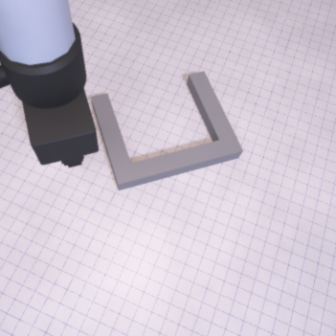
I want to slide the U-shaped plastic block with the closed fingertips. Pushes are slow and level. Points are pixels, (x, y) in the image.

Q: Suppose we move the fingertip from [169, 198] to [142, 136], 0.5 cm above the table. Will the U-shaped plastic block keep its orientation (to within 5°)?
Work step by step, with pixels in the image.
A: In the image, it goes mostly up.
The center of mass is at [168, 137].
The push's line passes left of the center of mass.
Pushing up, left of the center of mass, turns it clockwise.
Answer: No
